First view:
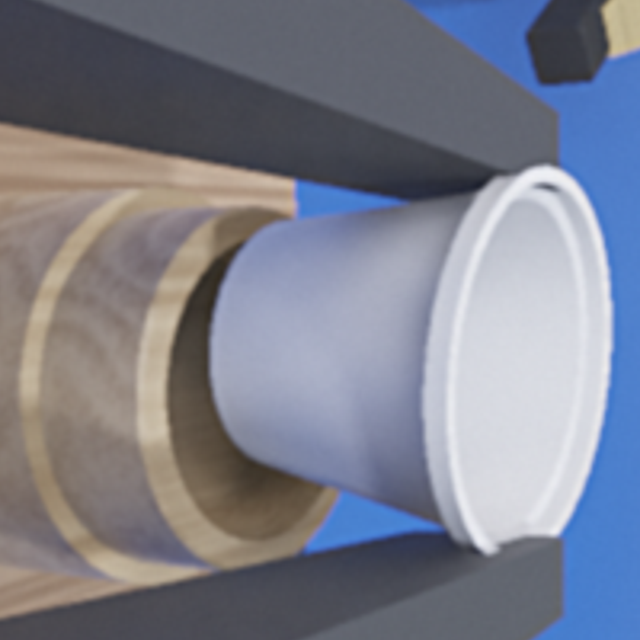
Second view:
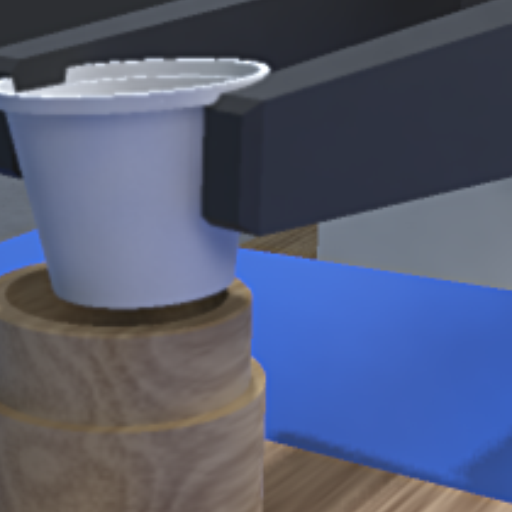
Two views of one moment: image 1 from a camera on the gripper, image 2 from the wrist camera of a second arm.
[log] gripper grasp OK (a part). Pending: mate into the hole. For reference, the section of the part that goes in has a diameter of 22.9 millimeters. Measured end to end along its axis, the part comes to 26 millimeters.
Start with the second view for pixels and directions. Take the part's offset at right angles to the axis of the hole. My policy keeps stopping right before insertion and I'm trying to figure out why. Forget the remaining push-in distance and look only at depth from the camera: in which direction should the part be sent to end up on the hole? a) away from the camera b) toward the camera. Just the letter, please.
a
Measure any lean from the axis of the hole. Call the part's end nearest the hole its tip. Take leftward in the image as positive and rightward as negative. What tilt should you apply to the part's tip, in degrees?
4°
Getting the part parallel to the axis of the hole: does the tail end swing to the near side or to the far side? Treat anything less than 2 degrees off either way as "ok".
ok
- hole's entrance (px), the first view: [267, 389]
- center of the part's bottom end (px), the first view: [286, 342]
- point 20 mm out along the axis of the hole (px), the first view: [451, 396]
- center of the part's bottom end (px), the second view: [143, 281]
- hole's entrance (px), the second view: [117, 291]
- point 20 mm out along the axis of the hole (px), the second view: [117, 138]
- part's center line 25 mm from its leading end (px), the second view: [129, 85]
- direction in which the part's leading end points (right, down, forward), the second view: [0.06, 0.97, 0.23]
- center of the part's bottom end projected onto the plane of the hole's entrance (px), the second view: [143, 297]
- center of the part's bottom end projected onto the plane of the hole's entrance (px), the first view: [267, 342]
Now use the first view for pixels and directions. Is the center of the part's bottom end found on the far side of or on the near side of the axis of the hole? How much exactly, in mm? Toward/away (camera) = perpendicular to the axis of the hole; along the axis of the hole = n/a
0 mm
